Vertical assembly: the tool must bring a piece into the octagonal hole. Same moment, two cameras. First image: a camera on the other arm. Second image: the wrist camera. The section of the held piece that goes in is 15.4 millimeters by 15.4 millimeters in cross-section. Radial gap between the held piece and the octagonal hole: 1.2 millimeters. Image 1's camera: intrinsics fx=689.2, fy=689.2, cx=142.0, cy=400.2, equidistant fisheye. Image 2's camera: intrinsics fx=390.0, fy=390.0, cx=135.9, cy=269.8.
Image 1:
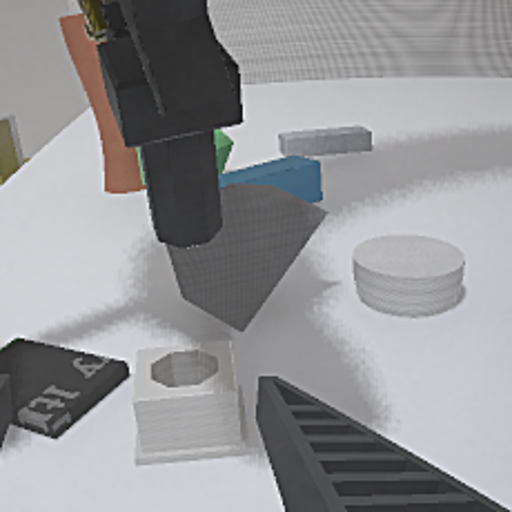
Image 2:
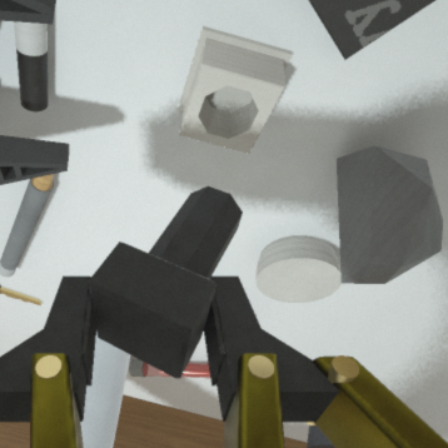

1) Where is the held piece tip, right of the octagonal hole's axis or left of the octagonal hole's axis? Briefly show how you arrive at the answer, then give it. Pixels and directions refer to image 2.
Tip at [214, 210], octagonal hole at [227, 113]
Gap along the axis ≈ 38.1 mm
Pushed straight in, it lands at [222, 127]
Its miss has a component of 4.6 px left
Scale that way ≈ 3.09 px/mm
Offset = 4.6 / 3.09 = 1.5 mm
Final answer: Left
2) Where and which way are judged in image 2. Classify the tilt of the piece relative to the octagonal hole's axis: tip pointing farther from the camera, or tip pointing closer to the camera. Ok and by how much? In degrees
Farther, 5 degrees
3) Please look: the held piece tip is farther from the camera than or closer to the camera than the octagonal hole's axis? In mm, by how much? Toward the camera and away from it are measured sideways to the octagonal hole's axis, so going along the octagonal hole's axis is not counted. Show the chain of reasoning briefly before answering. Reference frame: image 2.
Image 2: tip at [214, 210], octagonal hole at [227, 113]
Image 1: tip at [187, 227], octagonal hole at [184, 367]
Let g be the gap along the axis, d the offset away from image 2's camera, and s the offset to the right in image 2
s ≈ -1.5 mm
In image 2 it looks 25.2 mm out along the axis: 0.55 g + 0.84 d + 0.01 s = 25.2
In image 1 it looks 32.7 mm out along the axis: 0.86 g + 0.12 d + 0.5 s = 32.7
Solving: g = 38.2 mm, d = 5.0 mm
Final answer: Farther, 5.0 mm
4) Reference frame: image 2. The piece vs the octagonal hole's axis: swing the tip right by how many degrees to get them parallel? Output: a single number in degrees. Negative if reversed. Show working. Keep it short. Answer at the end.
Tip at [214, 210]
30 mm back along its center line: [167, 285]
If it were straight, that would be at [207, 301]
The difference has a component of 40.7 px left
At about 4.2 px/mm, that's 40.7 / 4.2 = 9.7 mm
Its back end leans asin(9.7 / 30) = 19° that way, so its tip points right
Final answer: -19
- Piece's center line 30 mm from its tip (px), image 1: [172, 116]
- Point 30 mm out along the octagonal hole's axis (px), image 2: [223, 176]
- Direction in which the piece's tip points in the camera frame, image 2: [0.49, -0.69, 0.53]
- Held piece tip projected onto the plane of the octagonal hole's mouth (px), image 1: [204, 365]
